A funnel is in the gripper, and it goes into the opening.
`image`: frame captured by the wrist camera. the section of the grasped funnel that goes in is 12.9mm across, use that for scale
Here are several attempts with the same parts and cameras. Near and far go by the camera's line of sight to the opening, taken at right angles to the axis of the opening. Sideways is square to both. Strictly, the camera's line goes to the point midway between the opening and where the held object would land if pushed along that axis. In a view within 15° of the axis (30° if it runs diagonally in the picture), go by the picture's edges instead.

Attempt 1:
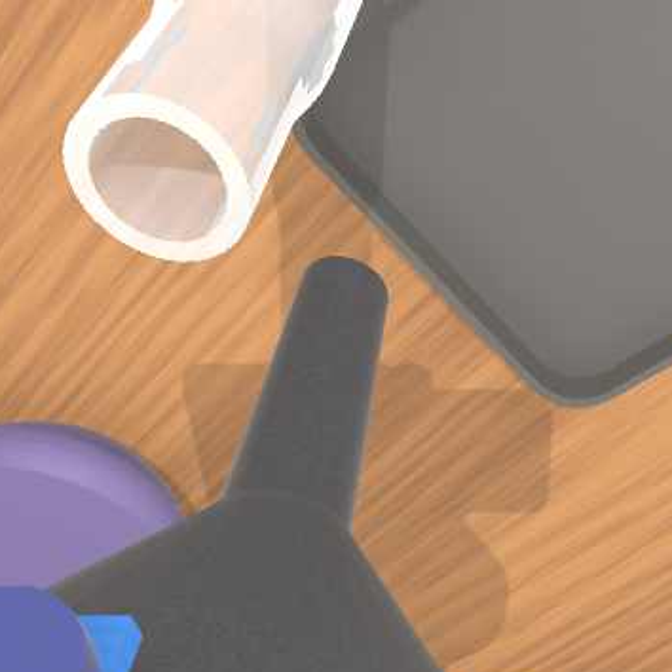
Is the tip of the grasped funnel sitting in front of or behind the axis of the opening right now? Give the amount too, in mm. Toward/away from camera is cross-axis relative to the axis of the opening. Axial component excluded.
0.2 mm behind
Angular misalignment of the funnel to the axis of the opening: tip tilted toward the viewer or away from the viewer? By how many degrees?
5 degrees toward
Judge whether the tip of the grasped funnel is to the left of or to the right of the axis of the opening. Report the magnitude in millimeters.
22.6 mm right
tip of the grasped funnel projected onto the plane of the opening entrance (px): (348, 280)

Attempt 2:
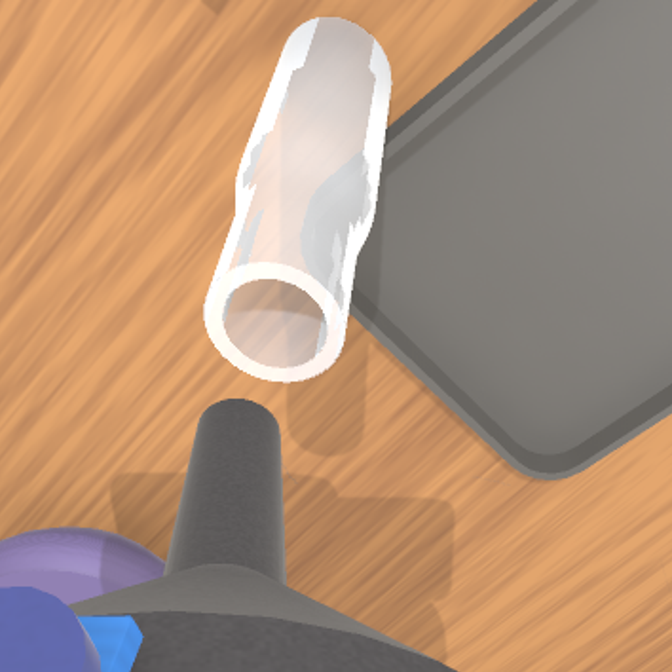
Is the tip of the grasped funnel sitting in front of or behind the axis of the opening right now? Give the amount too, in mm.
2.5 mm behind
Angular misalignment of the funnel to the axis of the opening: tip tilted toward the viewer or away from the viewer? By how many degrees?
7 degrees away
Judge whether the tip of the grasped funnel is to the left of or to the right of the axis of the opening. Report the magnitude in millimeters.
1.1 mm left
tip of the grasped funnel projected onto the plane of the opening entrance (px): (264, 336)

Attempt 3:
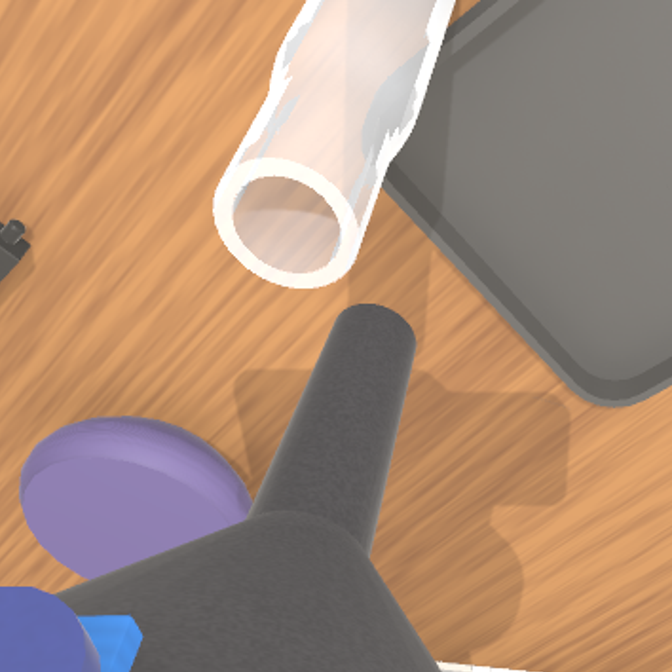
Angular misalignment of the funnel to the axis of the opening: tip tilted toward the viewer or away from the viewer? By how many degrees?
1 degree toward
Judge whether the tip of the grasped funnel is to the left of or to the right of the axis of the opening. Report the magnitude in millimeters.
15.0 mm right
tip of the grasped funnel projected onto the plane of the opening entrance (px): (404, 237)

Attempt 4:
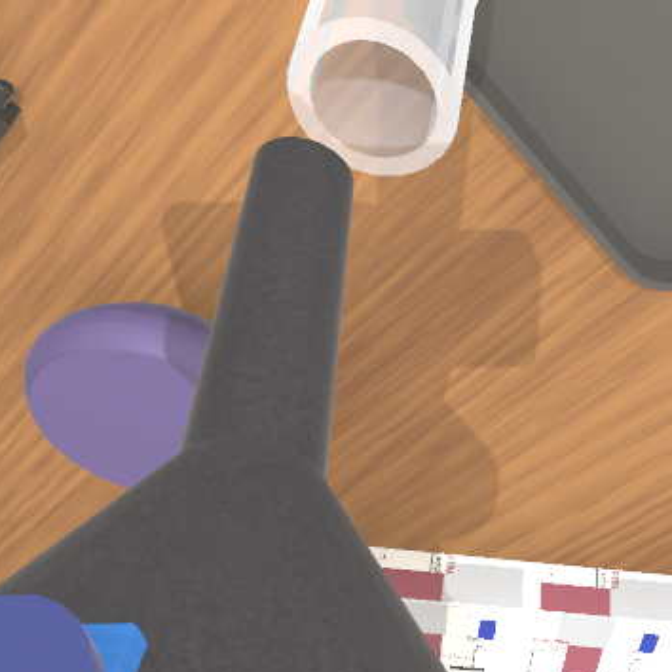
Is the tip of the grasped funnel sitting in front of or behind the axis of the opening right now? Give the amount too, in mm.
0.3 mm in front
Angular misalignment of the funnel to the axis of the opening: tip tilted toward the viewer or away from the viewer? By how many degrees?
9 degrees toward
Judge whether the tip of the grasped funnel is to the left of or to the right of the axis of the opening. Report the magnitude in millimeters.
5.2 mm left
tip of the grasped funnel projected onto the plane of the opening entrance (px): (330, 81)

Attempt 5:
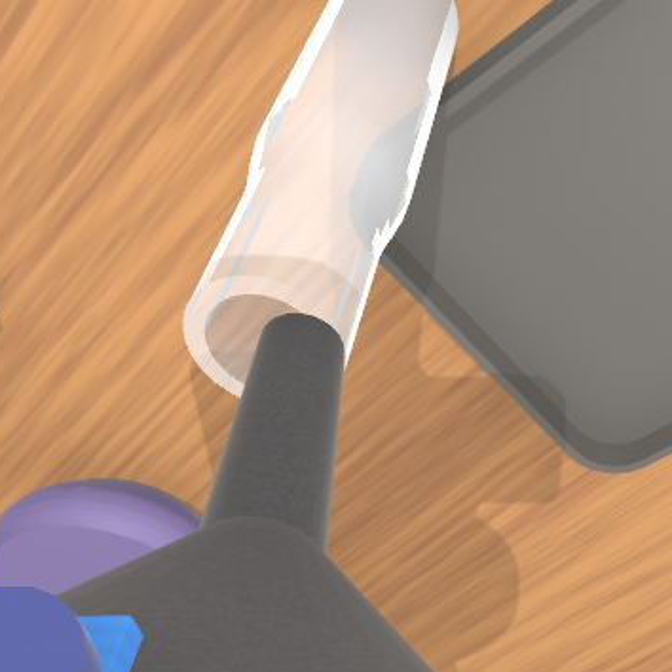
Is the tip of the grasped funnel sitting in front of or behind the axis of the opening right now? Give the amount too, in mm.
2.4 mm in front
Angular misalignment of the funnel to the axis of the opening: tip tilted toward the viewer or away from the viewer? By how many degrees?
3 degrees away
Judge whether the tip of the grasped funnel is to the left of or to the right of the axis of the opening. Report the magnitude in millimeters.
4.2 mm right
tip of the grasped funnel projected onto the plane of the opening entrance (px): (303, 345)
